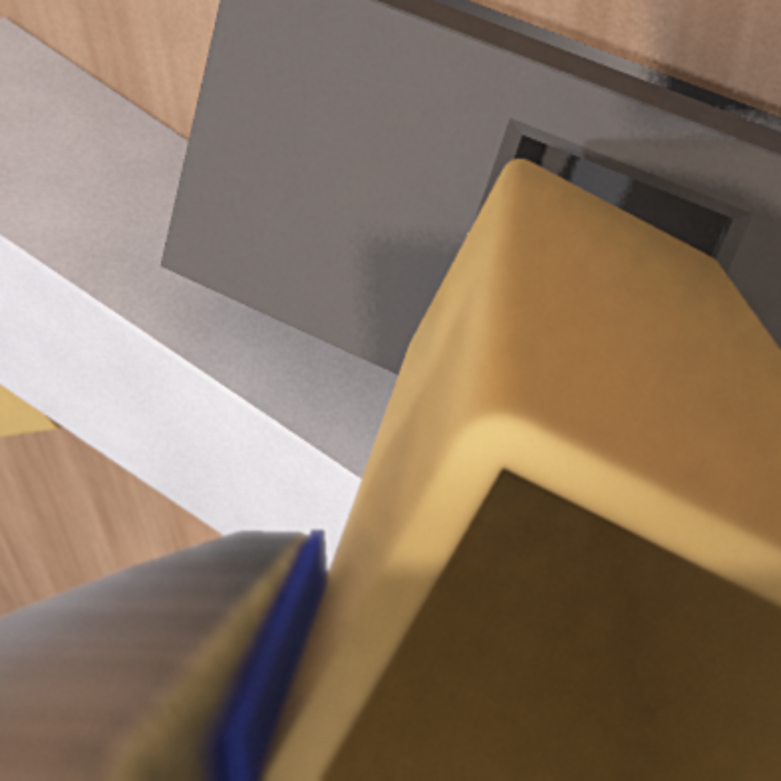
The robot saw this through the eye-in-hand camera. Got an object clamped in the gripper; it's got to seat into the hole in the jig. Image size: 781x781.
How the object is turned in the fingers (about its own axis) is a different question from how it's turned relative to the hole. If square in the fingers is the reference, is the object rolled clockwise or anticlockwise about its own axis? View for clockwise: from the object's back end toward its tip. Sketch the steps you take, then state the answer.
Across its tip, its midline runs from (455, 258) to (666, 366)
Square in the fingers, that would run from (442, 313) to (682, 312)
So it's rolled about 29° clockwise
Final answer: Clockwise
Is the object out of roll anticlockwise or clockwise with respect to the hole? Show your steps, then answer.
Across its tip, its midline runs from (455, 258) to (666, 366)
Matched to the hole, that would run from (448, 273) to (674, 351)
So it's rolled about 8° clockwise
Final answer: Clockwise
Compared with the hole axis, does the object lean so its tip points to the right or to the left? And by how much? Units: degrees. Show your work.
Tip at (561, 312)
50 mm back along its center line: (582, 525)
If it were straight, that would be at (423, 517)
The difference has a component of 156.0 px to the right
At about 12.92 px/mm, that's 156.0 / 12.92 = 12.1 mm
Its back end leans asin(12.1 / 50) = 14° that way, so its tip points to the left
Final answer: Left, 14°
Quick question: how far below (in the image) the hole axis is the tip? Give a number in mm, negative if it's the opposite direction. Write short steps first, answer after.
Tip at (561, 312), hole at (583, 279)
Gap along the axis ≈ 14.6 mm
Pushed straight in, it lands at (584, 280)
Its miss has a component of 0.7 px toward the bottom of the picture
Scale that way ≈ 6.86 px/mm
Offset = 0.7 / 6.86 = 0.1 mm
Final answer: 0.1
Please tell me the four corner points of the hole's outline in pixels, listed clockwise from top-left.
(518, 136), (732, 222), (646, 417), (451, 330)
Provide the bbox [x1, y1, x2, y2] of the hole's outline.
[451, 136, 732, 417]
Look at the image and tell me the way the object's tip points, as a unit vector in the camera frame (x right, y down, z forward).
[0.04, -0.24, 0.97]
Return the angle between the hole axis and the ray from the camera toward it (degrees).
20°
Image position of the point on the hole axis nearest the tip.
(561, 312)
